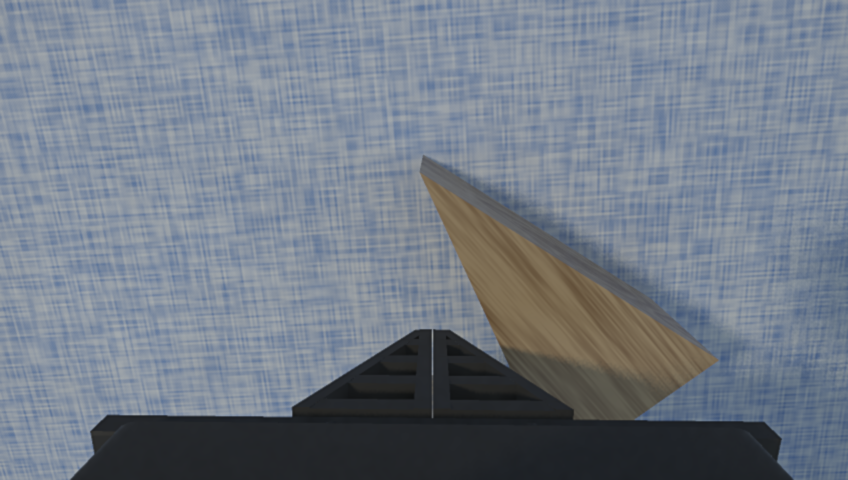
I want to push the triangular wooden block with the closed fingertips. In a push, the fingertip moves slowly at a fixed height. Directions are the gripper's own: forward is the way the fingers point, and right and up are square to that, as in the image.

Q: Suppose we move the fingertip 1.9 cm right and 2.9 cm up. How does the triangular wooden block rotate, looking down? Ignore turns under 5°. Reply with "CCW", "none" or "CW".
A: CW
